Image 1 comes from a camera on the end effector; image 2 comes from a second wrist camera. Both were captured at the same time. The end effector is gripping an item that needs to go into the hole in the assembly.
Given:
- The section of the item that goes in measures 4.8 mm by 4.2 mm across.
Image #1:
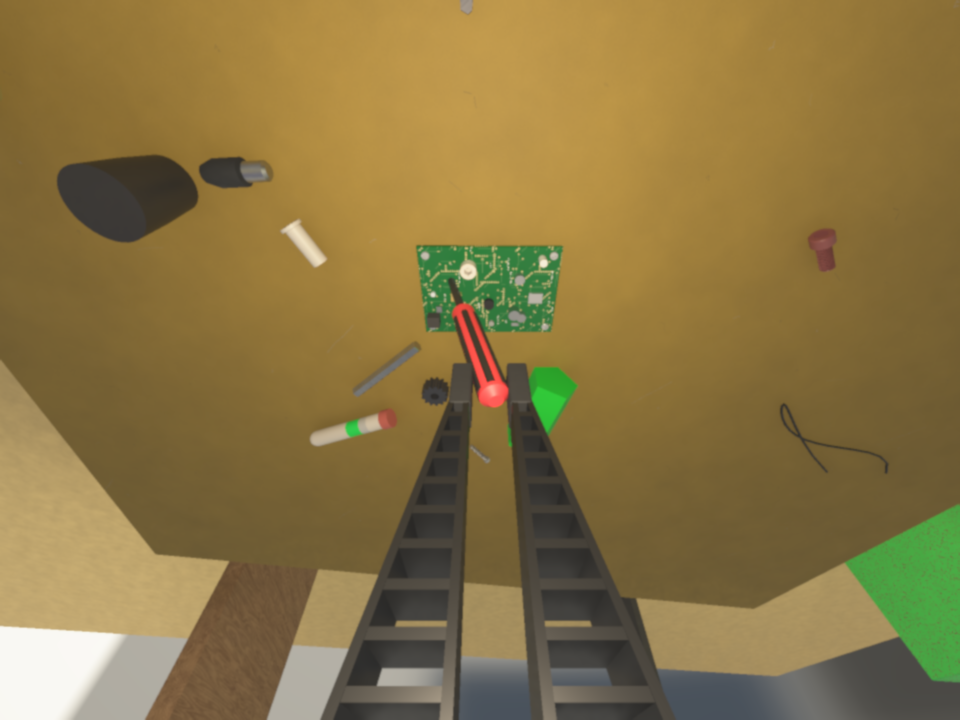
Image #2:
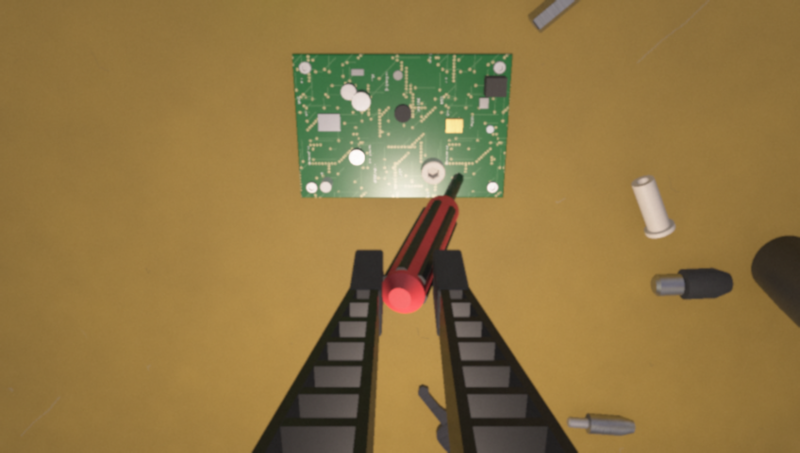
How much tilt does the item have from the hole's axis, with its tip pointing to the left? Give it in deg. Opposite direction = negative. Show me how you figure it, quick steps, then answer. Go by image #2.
Tip at [458, 177]
50 mm back along its center line: [438, 219]
If it were straight, that would be at [472, 220]
The difference has a component of 32.2 px to the left
At about 2.86 px/mm, that's 32.2 / 2.86 = 11.3 mm
Its rear end leans asin(11.3 / 50) = 13° that way, so its tip points to the right
Final answer: -13
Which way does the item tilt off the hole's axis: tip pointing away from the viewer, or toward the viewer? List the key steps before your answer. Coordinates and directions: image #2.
Tip at [458, 177]
50 mm back along its center line: [438, 219]
If it were straight, that would be at [472, 220]
The difference has a component of 8.0 px toward the viewer
At about 2.64 px/mm, that's 8.0 / 2.64 = 3.0 mm
Its rear end leans asin(3.0 / 50) = 3° that way, so its tip points away from the viewer
Final answer: Away
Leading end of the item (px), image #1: [451, 280]
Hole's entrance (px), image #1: [468, 272]
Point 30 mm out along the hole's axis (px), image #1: [466, 294]
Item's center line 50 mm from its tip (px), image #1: [466, 322]
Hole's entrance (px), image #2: [433, 173]
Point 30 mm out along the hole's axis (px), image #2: [437, 195]
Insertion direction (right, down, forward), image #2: [0.00, -0.38, 0.93]
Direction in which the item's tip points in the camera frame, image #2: [0.23, -0.36, 0.90]
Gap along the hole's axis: 9.9 mm
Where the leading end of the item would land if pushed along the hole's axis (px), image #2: [456, 170]
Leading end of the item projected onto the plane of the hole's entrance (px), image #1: [452, 273]
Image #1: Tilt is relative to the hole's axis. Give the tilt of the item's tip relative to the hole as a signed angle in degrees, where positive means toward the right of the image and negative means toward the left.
-13°
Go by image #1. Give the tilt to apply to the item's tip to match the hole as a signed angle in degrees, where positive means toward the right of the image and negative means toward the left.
+13°
